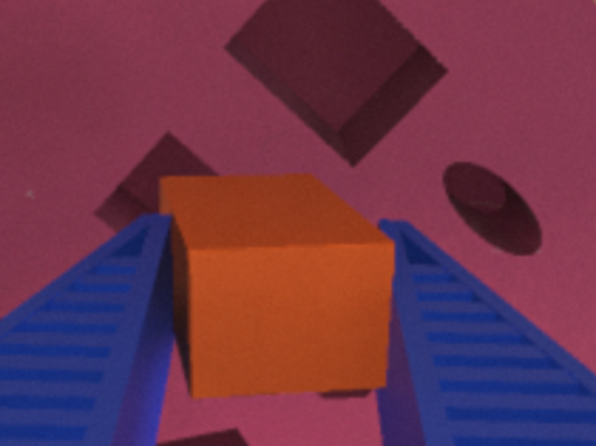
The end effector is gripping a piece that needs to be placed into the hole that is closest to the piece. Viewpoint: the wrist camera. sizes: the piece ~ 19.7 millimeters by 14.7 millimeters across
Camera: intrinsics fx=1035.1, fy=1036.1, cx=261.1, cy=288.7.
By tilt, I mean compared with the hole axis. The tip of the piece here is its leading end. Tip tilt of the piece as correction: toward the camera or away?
As correction, the tip should be tilted 7° toward the camera.
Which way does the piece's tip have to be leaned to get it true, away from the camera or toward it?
Toward
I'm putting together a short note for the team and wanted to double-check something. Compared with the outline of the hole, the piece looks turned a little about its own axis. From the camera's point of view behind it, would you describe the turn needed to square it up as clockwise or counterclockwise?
Clockwise
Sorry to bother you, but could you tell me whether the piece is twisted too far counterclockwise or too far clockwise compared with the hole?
Counterclockwise
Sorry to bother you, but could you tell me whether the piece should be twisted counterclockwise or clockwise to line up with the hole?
Clockwise
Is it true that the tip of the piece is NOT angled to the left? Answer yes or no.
no
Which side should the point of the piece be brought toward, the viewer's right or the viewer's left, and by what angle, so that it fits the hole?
The viewer's right, 6°
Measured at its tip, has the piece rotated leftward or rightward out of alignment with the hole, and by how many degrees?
Leftward, 6°
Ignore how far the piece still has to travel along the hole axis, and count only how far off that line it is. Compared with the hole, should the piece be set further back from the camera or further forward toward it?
Further back
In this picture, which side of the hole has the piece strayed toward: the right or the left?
It has strayed toward the right.
